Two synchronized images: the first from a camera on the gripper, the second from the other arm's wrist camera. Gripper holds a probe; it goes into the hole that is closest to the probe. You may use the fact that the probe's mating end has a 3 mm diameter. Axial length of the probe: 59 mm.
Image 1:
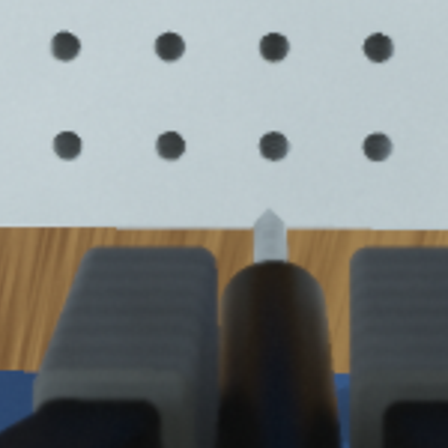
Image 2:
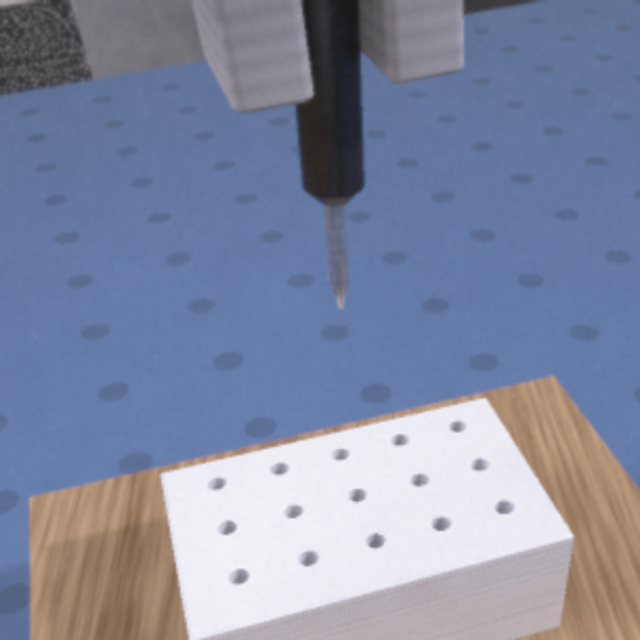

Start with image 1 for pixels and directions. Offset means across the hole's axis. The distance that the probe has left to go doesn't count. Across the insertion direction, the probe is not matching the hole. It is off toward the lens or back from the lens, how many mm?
Back from the lens, 2.0 mm.

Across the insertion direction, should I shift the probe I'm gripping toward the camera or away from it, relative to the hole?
I should shift it toward the camera.

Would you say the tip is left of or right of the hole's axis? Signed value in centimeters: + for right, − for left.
0.05

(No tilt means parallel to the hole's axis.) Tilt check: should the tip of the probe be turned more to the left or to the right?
right

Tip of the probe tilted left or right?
Left
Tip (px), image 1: (268, 209)
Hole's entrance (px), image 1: (273, 47)
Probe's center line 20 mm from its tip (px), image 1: (273, 317)
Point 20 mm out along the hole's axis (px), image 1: (270, 107)
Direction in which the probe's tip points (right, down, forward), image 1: [-0.04, -0.19, 0.98]
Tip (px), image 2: (341, 308)
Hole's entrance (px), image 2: (356, 494)
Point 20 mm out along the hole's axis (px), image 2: (347, 410)
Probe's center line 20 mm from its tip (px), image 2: (333, 175)
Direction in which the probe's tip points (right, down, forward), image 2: [0.00, 0.70, 0.72]
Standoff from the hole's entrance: 4.08 cm
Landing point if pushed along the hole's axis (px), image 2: (361, 501)
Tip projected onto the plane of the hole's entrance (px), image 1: (276, 64)
